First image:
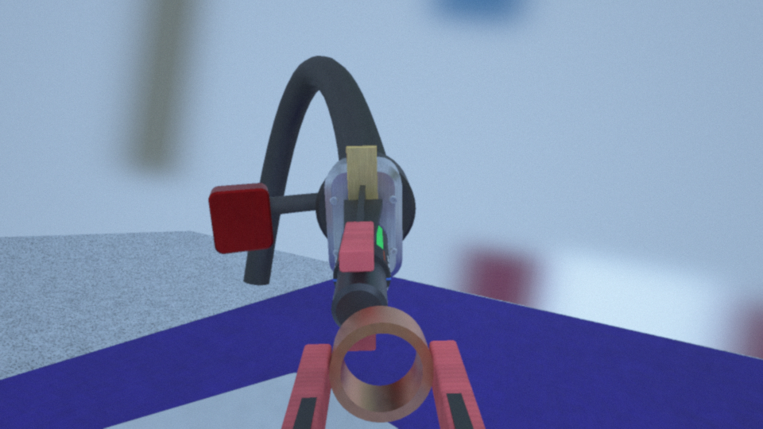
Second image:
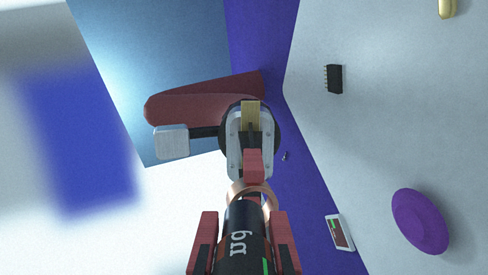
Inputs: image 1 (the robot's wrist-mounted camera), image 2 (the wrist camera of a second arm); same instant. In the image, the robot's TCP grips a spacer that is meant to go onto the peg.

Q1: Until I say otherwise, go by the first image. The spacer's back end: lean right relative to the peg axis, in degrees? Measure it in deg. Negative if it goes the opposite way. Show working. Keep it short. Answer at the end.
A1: Leading end at (379, 350)
10 mm back along its center line: (381, 364)
If it were straight, that would be at (380, 369)
The difference has a component of 0.7 px right
At about 3.19 px/mm, that's 0.7 / 3.19 = 0.2 mm
Its back end leans asin(0.2 / 10) = 1° that way, so its leading end points left
Final answer: 1
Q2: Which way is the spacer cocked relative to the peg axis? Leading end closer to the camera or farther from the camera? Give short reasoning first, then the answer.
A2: If it were straight, the spacer would be seen about 34° from end-on
It's seen about 25° from end-on
Its back end leans 34 - 25 = 9° closer to the camera, so its leading end points farther from the camera
Final answer: Farther
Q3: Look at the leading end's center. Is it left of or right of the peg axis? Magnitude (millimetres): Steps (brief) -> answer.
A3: Leading end at (379, 350), peg at (359, 312)
Gap along the axis ≈ 15.8 mm
Pushed straight on, it lands at (379, 325)
Its miss has a component of 20.1 px right
Scale that way ≈ 2.69 px/mm
Offset = 20.1 / 2.69 = 7.5 mm
Final answer: Right, 7.5 mm
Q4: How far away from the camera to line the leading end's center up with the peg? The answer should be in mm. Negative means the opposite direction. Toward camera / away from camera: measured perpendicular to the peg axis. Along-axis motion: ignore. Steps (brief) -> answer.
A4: The first image: leading end at (379, 350), peg at (359, 312)
The second image: leading end at (253, 209), peg at (243, 214)
Let g be the gap along the axis, d the offset away from the first image's camera, and s the offset to the right in the first image
s ≈ 7.5 mm
In the first image it looks 12.3 mm out along the axis: 0.49 g + 0.87 d - 0.04 s = 12.3
In the second image it looks 6.0 mm across the axis (right is positive): 1.0 d + 0.05 s = 6.0
Solving: g = 15.7 mm, d = 5.6 mm
Final answer: -5.6
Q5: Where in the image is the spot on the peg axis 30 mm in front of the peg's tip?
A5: (355, 362)
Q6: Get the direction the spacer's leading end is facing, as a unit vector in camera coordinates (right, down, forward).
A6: [-0.04, -0.10, 0.99]
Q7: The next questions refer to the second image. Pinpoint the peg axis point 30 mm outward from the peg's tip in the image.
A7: (243, 187)
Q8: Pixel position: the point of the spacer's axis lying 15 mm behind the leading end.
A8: (249, 197)
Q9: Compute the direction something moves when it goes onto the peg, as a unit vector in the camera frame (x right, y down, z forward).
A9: [0.00, 0.30, -0.95]
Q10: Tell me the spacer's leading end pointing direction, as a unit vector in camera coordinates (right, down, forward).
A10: [0.17, 0.26, -0.95]
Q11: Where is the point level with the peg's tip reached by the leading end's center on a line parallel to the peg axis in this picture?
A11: (254, 226)
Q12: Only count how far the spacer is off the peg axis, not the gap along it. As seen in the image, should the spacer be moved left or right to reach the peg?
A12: Left
